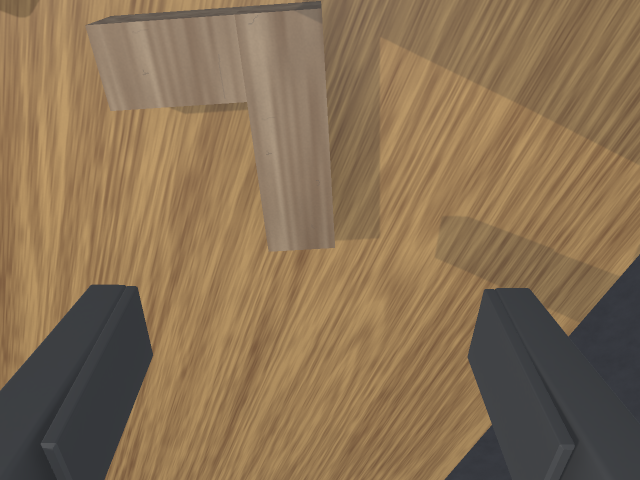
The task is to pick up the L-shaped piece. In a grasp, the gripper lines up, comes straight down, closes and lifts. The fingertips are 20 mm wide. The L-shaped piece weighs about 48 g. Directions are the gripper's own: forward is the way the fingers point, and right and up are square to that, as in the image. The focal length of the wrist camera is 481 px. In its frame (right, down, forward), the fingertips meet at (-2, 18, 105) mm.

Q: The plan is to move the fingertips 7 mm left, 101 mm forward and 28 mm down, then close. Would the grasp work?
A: Yes.

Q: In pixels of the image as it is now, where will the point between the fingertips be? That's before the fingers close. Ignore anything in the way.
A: (295, 213)

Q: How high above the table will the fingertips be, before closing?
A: 3 mm
